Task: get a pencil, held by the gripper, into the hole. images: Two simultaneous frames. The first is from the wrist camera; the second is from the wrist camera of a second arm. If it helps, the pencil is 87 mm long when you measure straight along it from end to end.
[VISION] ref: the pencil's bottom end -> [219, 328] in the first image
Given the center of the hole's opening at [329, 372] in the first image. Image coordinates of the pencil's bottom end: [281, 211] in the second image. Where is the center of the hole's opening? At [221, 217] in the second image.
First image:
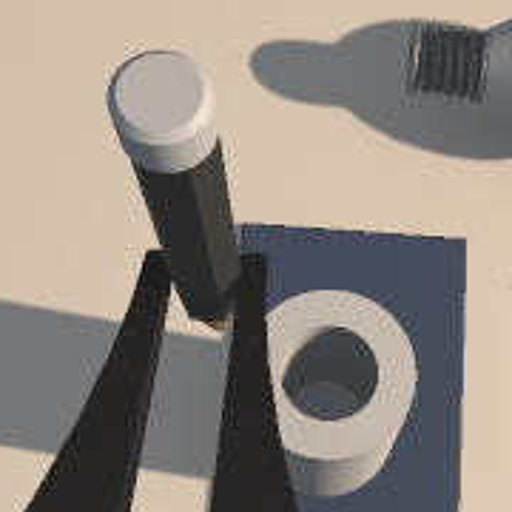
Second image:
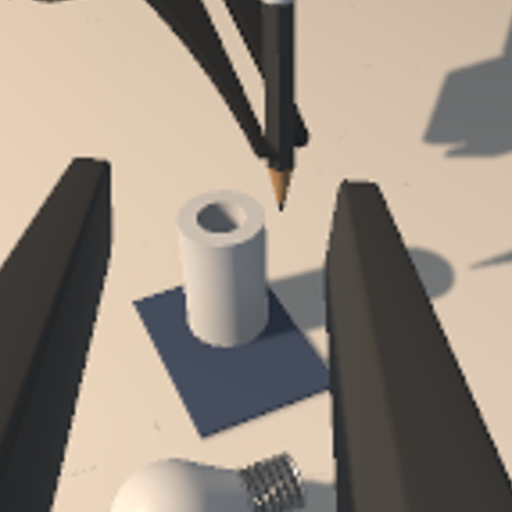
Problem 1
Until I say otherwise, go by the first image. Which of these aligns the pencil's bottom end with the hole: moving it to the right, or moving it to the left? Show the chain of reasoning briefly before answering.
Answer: Bottom at [219, 328], hole at [329, 372]
Gap along the axis ≈ 0.2 mm
Pushed straight in, it lands at [219, 329]
Its miss has a component of 111.6 px to the left
Scale that way ≈ 5.68 px/mm
Offset = 111.6 / 5.68 = 19.6 mm
Answer: Right

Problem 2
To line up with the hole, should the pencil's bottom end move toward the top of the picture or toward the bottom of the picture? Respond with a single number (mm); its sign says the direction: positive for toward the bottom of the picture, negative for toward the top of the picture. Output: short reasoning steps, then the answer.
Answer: Bottom at [219, 328], hole at [329, 372]
Gap along the axis ≈ 0.2 mm
Pushed straight in, it lands at [219, 329]
Its miss has a component of 41.4 px toward the top of the picture
Scale that way ≈ 5.47 px/mm
Offset = 41.4 / 5.47 = 7.6 mm
Answer: 7.6
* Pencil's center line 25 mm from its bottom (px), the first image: [208, 284]
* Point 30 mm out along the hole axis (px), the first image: [334, 325]
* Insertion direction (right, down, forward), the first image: [-0.08, 0.29, 0.95]
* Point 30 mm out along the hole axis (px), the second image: [216, 145]
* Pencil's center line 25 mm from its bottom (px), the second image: [280, 152]
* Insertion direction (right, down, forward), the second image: [0.07, 0.78, 0.62]
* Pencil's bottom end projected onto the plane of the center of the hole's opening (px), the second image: [281, 211]
